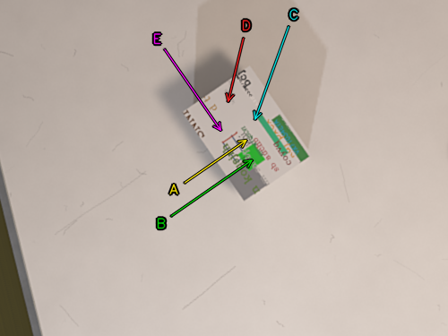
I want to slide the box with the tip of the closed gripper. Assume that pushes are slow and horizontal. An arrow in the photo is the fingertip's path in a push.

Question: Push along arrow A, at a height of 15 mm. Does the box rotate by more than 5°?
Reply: No.
